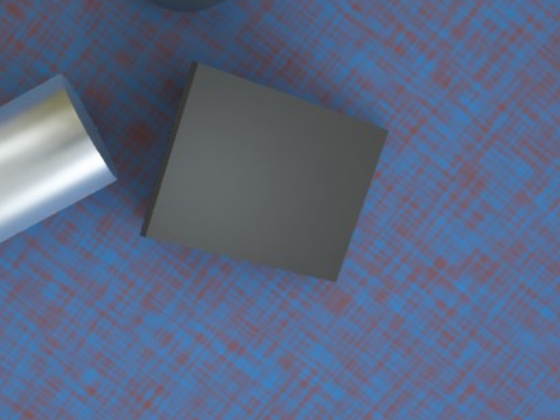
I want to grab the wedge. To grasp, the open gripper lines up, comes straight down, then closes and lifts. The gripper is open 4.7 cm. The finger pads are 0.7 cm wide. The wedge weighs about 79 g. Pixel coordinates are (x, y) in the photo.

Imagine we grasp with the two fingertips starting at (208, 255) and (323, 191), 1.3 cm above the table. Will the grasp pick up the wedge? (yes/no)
no
